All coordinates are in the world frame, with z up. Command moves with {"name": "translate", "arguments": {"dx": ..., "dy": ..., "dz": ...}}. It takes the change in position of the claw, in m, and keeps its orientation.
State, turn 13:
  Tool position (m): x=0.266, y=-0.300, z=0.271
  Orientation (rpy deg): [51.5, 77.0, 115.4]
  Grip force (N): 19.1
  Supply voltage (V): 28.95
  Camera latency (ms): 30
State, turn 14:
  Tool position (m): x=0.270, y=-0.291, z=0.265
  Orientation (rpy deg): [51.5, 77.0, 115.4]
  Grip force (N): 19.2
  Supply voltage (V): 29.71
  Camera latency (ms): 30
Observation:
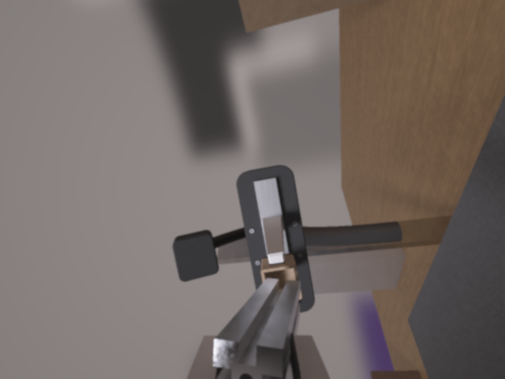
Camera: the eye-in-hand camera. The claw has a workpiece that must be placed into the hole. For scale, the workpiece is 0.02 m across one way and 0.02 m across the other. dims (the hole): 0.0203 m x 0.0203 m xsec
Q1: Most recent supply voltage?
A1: 29.71 V

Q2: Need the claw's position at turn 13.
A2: x=0.266, y=-0.300, z=0.271

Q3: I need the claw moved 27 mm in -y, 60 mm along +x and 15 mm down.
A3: {"name": "translate", "arguments": {"dx": 0.060, "dy": -0.027, "dz": -0.015}}
